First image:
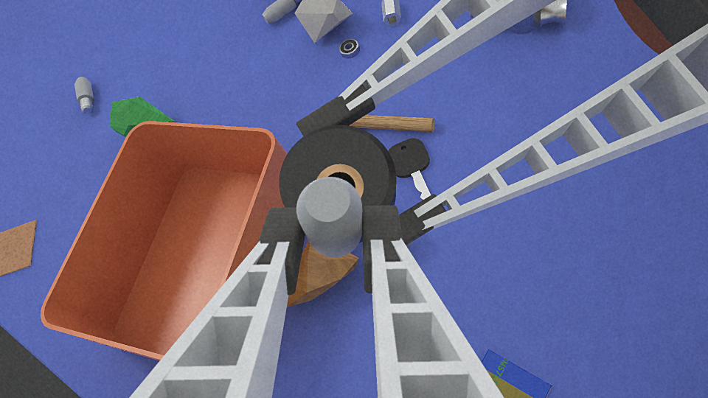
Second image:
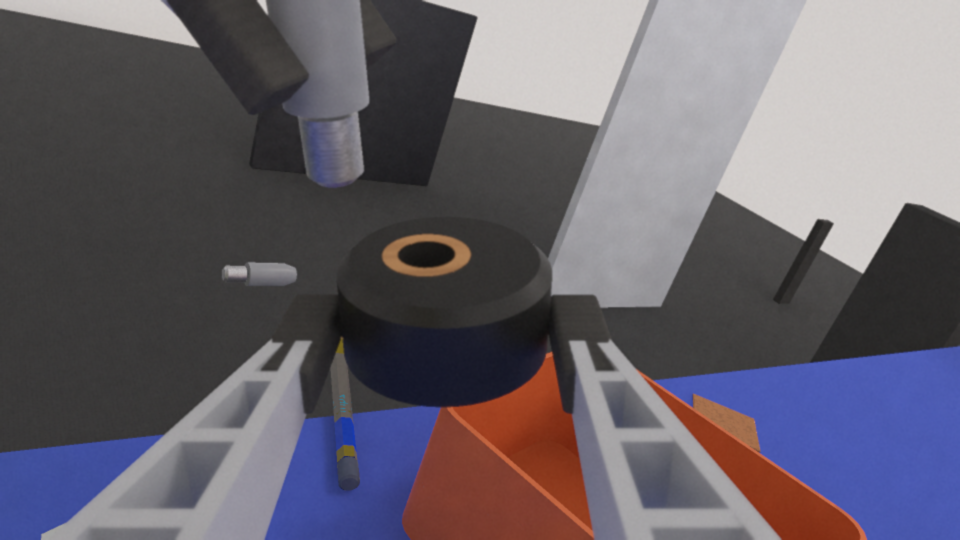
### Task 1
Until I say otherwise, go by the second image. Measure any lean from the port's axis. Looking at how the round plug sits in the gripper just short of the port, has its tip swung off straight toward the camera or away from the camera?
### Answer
Its tip has swung 3° away from the camera.
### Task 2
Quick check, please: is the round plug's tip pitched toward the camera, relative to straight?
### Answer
No
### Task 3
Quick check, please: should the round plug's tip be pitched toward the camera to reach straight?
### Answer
Yes
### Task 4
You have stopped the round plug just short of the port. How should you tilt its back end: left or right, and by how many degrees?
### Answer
Right, 2°
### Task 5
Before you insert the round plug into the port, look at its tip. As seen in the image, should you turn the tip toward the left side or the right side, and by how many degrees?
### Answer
The left side, 2 degrees
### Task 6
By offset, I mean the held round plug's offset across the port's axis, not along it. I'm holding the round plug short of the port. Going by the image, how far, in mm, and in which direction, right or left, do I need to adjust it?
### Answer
15 mm, right
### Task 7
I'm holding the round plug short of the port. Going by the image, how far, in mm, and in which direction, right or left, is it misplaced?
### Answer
15 mm, left
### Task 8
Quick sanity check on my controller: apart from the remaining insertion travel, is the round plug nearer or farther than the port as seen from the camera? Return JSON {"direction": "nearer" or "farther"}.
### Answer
{"direction": "farther"}
